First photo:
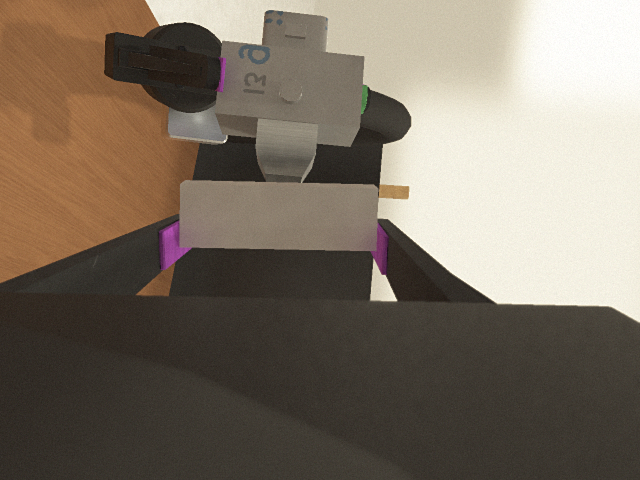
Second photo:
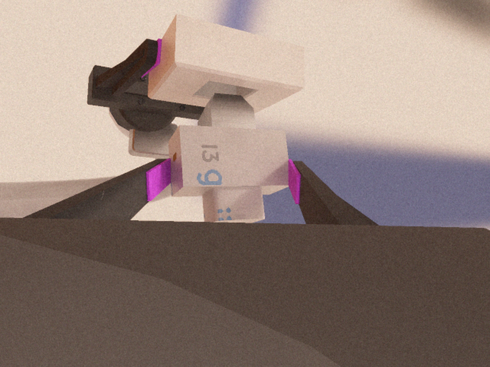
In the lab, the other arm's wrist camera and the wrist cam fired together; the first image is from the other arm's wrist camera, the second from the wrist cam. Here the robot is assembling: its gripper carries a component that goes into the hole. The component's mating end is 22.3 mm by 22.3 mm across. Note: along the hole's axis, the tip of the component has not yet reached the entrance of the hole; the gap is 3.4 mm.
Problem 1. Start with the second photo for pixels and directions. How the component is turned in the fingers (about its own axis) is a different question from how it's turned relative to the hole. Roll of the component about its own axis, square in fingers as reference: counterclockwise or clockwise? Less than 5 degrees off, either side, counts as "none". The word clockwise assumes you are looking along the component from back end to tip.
Clockwise
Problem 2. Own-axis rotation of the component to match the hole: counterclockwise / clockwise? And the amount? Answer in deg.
Clockwise, 3 degrees
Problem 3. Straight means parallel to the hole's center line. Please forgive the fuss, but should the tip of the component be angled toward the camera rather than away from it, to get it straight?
Yes
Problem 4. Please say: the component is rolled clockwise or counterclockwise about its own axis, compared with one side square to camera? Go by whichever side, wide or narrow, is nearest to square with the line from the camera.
Clockwise
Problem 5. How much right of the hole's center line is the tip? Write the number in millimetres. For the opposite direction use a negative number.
0
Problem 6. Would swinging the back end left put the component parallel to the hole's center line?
Yes
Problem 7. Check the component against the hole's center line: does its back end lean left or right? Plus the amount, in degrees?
Right, 6 degrees
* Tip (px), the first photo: (283, 179)
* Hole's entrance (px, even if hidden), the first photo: (283, 188)
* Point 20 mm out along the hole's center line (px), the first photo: (284, 136)
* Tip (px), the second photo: (223, 99)
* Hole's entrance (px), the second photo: (224, 93)
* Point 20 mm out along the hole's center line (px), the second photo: (223, 131)
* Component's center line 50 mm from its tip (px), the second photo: (231, 196)
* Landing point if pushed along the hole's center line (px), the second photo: (223, 93)
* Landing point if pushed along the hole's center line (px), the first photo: (283, 188)
